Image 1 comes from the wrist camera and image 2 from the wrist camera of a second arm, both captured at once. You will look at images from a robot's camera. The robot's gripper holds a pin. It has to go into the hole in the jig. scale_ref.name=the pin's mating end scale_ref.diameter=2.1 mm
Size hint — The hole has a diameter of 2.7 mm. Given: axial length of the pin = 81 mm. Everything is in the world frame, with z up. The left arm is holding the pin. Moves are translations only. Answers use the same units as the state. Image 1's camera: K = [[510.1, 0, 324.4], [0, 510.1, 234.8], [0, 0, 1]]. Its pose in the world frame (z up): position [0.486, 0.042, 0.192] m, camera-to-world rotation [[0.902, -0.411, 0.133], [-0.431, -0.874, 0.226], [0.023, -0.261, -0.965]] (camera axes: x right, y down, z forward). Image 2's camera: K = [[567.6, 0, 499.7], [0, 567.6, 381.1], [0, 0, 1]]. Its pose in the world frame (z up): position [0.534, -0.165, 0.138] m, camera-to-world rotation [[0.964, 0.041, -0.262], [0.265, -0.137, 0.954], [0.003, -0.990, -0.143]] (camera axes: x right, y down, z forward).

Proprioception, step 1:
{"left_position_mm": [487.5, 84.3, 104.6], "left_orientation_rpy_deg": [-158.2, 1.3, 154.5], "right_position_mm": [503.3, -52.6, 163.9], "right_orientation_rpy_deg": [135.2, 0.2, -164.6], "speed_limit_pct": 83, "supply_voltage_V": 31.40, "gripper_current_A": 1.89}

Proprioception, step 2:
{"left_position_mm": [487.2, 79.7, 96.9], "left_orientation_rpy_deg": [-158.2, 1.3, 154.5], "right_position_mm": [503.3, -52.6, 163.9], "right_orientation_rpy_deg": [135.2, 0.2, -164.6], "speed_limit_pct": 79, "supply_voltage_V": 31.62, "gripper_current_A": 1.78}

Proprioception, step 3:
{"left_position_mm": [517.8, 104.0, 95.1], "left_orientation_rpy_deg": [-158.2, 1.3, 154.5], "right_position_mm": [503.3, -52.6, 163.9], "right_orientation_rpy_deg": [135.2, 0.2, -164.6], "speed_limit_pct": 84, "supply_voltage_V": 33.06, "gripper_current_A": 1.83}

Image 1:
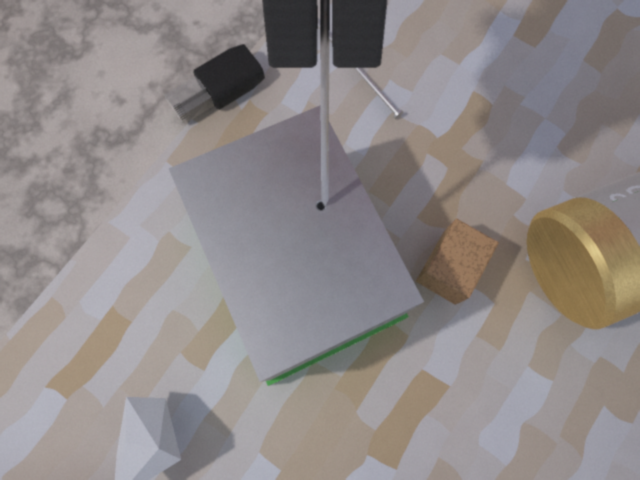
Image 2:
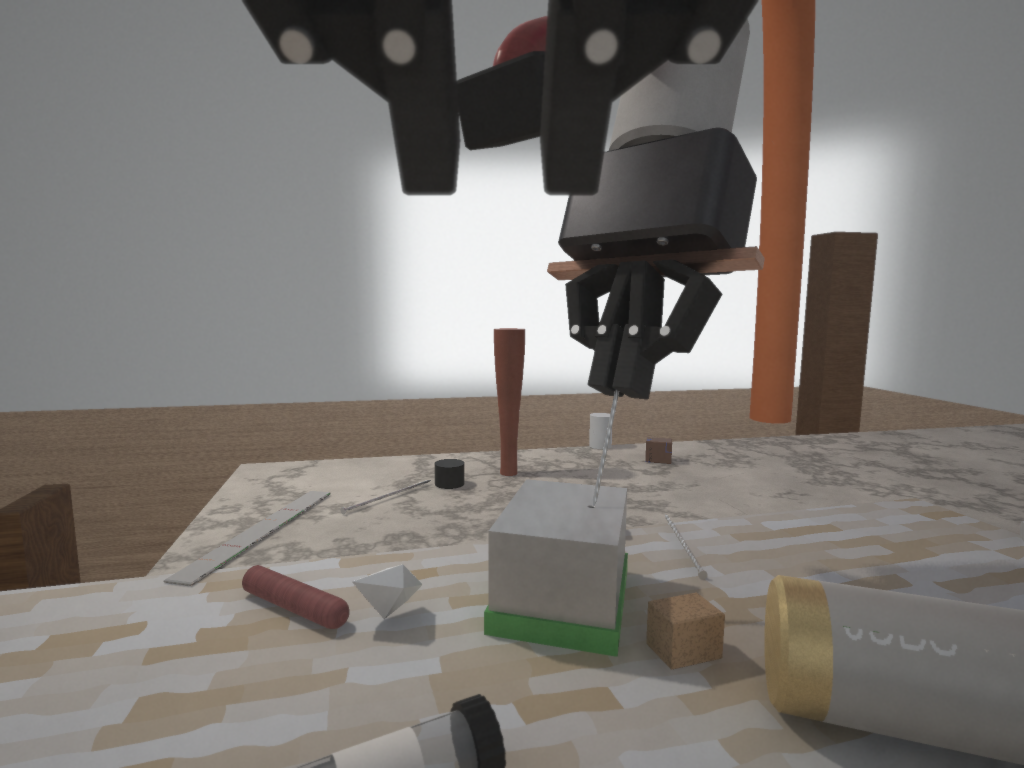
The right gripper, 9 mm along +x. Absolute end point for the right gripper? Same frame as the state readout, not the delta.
[512.3, -52.6, 163.9]
